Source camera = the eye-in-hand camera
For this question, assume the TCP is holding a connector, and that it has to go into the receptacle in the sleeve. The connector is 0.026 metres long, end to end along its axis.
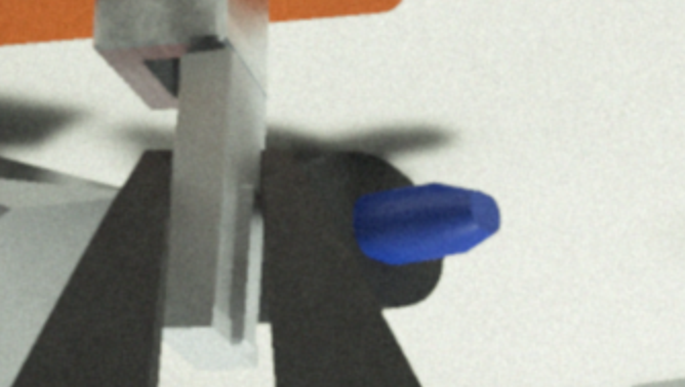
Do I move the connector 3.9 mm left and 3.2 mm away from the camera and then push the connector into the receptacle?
No. Swing the connector's tail end 3° right and 7° away from the camera, pivoting on its tip. Twist it 5° clockwise, as seen from its tail end. Then make that move, and slide it straight in.
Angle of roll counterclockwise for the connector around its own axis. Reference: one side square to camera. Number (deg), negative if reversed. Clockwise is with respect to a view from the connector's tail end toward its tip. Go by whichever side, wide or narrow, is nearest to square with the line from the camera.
21
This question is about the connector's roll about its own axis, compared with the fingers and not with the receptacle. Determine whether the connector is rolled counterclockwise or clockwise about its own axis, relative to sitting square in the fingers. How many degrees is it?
19° counterclockwise
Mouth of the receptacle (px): [184, 78]
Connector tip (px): [226, 75]
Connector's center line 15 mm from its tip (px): [214, 226]
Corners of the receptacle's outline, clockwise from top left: [140, 60], [195, 55], [225, 94], [173, 98]
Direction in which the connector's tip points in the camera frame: [0.07, -0.90, 0.44]
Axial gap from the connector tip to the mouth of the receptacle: 0.8 mm
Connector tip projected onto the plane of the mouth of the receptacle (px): [226, 66]
